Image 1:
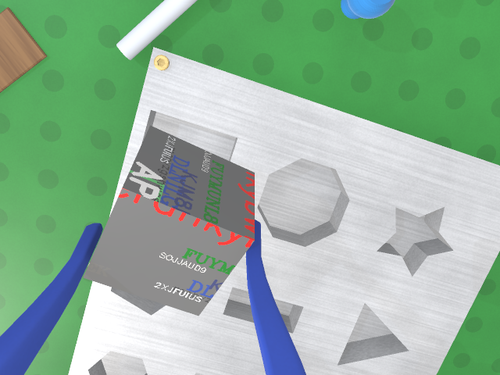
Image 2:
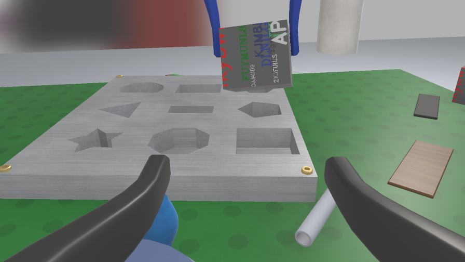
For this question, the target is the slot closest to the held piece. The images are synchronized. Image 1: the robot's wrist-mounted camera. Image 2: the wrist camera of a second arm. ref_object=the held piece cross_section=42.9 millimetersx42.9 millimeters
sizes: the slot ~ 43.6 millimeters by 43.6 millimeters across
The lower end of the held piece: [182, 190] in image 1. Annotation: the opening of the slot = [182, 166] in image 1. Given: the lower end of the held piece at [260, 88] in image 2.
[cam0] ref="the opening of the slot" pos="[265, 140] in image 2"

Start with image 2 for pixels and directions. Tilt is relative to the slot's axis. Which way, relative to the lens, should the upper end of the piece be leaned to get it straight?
Toward the lens
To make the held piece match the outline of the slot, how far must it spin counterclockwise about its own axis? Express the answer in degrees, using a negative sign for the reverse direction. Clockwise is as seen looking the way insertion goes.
10
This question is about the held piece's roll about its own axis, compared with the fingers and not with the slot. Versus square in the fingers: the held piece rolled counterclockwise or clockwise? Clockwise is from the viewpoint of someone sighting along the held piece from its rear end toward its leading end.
clockwise
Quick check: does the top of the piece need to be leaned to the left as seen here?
No.
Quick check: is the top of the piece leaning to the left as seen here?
Yes.
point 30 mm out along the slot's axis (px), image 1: [173, 180]
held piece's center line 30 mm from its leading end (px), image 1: [169, 241]
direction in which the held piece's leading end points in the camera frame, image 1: [0.01, -0.58, 0.81]
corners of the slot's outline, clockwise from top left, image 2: [236, 128], [291, 128], [300, 154], [235, 154]
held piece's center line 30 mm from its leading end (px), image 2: [257, 44]
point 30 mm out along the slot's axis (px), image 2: [267, 101]
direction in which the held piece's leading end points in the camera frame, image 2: [0.07, 1.00, 0.06]
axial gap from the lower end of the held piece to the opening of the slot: 39.9 mm
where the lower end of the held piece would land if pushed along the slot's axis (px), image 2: [258, 140]
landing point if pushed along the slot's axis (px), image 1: [192, 169]
